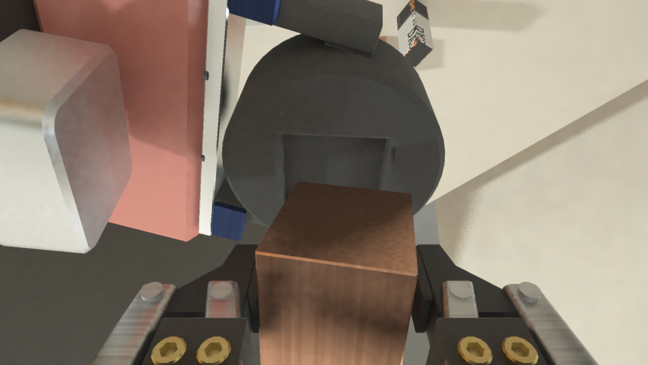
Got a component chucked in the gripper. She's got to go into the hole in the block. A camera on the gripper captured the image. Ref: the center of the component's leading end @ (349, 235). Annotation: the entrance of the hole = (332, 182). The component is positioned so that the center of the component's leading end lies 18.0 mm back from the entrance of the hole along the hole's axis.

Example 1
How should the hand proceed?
Swing the component's tail end 8° right and 17° away from the camera, pivoting on its leading end. Shift the component 5.3 mm left and 6.2 mm towards the camera. Then guide it straight in.
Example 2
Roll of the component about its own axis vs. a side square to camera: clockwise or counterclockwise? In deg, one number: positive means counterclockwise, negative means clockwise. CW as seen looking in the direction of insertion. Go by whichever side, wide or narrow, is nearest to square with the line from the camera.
7
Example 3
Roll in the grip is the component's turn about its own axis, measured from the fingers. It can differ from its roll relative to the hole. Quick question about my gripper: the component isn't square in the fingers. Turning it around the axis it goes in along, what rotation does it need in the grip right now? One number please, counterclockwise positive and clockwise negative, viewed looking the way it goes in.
2°
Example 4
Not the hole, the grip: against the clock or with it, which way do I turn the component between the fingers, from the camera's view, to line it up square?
against
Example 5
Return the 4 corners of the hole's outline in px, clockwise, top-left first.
(279, 137), (390, 142), (377, 220), (283, 216)
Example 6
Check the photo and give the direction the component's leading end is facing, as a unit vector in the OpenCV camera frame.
[0.18, -0.40, 0.90]
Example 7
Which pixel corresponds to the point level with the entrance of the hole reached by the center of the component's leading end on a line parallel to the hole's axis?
(348, 196)
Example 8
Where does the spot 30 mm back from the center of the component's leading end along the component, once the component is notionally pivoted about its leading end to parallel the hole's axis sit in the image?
(352, 326)
